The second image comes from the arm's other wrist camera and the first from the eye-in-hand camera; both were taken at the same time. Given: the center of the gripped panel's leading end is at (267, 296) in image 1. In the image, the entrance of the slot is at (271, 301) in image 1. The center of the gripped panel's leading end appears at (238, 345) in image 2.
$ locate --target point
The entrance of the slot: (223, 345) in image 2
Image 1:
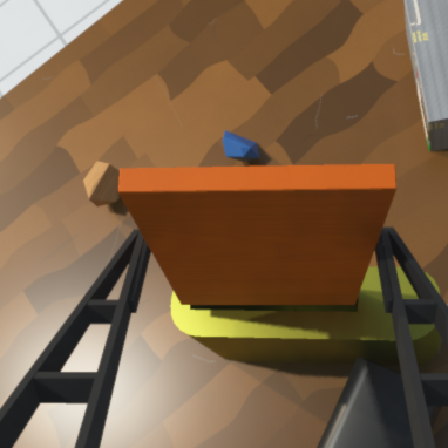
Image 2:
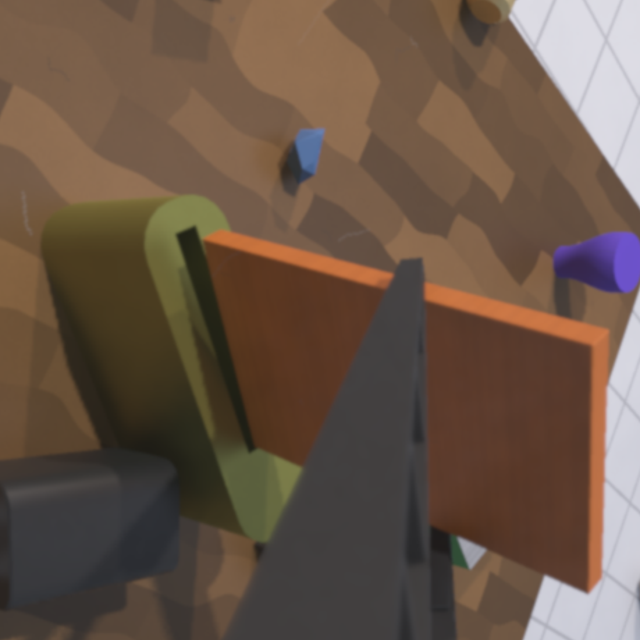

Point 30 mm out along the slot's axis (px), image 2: (310, 354)
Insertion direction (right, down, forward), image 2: [-0.74, -0.14, 0.66]
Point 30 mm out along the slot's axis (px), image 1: (249, 275)
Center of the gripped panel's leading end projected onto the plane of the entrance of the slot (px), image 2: (223, 344)
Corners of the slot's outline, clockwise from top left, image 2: (174, 233), (195, 224), (266, 442), (248, 454)

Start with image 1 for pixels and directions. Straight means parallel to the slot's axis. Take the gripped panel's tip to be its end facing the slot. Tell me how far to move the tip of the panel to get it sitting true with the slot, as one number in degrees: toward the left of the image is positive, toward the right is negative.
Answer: -11.0°
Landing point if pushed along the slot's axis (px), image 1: (271, 301)

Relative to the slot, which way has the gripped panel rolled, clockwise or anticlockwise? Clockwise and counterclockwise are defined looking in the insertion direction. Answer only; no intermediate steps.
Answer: Anticlockwise

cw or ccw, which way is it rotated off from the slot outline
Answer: ccw
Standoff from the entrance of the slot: 5 mm

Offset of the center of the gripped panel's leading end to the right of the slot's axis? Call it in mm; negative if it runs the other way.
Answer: 0
